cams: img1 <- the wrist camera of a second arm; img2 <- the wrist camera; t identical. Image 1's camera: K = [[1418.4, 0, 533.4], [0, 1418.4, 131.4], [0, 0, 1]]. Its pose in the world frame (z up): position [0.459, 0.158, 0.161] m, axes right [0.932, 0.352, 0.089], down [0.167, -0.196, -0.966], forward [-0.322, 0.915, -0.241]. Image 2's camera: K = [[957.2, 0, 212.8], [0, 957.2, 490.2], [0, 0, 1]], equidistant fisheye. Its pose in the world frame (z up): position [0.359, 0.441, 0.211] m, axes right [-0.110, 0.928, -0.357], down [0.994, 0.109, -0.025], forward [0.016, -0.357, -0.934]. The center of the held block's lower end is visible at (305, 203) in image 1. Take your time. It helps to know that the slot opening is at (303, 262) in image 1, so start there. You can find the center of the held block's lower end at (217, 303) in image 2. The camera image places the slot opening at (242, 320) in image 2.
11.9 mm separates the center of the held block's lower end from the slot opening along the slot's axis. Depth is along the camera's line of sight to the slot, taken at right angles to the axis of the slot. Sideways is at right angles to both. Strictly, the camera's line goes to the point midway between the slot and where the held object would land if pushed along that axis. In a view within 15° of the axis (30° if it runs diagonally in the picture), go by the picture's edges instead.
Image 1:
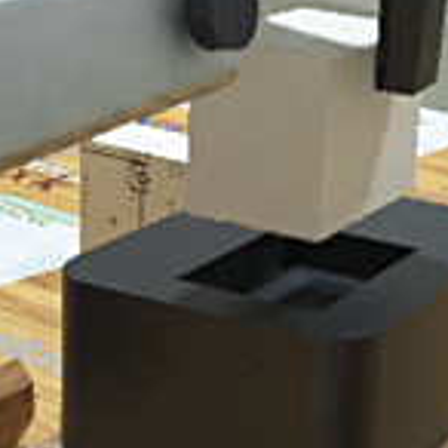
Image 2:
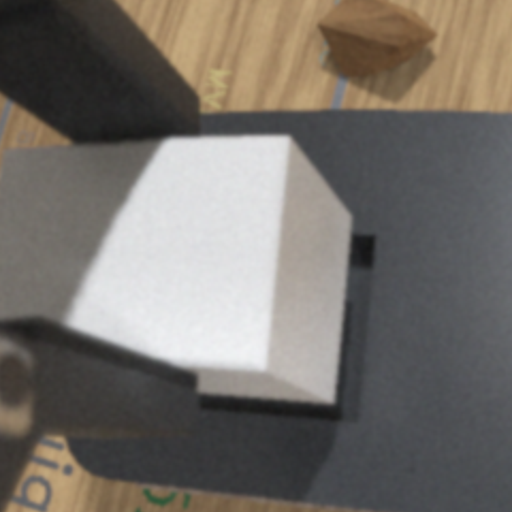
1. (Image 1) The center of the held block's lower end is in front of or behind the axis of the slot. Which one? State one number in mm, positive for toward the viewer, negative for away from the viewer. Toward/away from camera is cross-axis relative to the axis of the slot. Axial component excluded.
0
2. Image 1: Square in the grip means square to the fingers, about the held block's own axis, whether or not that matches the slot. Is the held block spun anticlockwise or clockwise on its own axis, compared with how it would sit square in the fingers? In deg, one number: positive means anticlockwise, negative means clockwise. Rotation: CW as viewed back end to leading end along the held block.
-7
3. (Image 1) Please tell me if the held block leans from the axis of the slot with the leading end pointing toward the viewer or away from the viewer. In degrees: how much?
0 deg
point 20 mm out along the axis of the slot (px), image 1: (308, 163)
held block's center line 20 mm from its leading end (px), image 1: (310, 101)
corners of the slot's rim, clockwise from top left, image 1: (173, 278), (289, 220), (419, 248), (319, 313)
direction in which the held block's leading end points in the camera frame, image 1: [-0.09, 0.97, 0.24]
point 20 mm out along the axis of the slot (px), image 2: (196, 293)
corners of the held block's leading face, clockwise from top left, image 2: (117, 220), (347, 222), (330, 398), (96, 380)
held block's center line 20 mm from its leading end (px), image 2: (164, 272)
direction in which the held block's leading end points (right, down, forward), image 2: [0.35, 0.02, 0.93]
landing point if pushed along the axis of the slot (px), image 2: (243, 318)
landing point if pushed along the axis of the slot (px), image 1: (302, 262)
